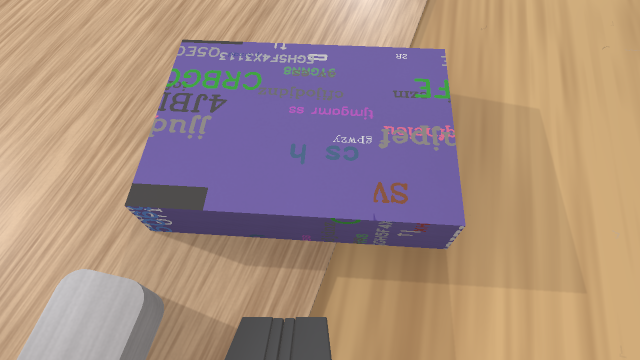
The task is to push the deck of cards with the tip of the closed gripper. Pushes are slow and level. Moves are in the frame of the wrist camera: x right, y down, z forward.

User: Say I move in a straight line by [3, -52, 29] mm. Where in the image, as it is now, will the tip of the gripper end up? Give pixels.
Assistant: [304, 148]

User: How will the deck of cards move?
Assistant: It slides along with almost no turn.

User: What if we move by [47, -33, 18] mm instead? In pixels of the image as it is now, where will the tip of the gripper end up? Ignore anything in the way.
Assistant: [453, 210]
